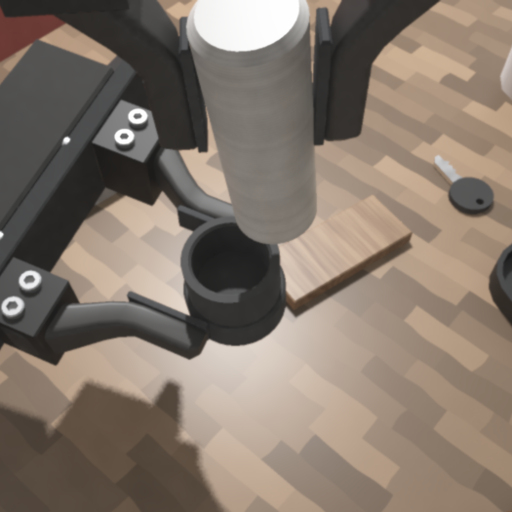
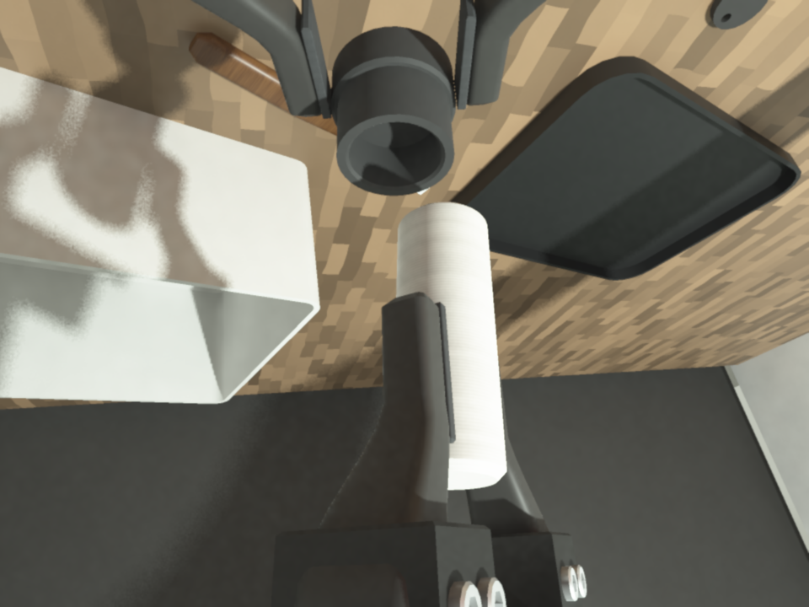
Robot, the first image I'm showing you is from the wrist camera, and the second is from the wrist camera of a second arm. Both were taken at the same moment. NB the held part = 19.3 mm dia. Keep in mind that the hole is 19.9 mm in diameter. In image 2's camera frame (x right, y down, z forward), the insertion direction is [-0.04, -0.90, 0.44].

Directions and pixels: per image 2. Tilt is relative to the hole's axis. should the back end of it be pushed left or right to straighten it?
right

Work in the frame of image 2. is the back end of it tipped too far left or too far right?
left

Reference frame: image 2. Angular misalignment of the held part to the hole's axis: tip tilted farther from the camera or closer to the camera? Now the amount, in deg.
farther, 3 degrees

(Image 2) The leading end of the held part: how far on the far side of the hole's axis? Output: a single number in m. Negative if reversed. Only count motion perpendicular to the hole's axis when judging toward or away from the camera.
0.0090

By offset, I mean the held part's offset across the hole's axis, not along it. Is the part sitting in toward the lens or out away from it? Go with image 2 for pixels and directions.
out
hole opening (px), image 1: (230, 258)
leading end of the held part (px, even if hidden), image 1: (276, 212)
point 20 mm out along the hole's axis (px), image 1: (222, 210)
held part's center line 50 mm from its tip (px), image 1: (248, 30)
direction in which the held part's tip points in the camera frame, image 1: [0.11, 0.36, 0.93]
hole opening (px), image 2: (395, 159)
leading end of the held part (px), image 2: (442, 226)
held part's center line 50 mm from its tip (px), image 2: (448, 459)
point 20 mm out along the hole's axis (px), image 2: (398, 238)
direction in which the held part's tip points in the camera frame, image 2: [0.01, -0.87, 0.49]
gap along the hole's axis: 0.0117 m
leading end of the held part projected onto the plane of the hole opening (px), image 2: (438, 183)
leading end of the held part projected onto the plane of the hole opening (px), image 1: (276, 239)

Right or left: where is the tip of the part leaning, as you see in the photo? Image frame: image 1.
right

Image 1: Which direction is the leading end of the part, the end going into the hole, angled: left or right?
right
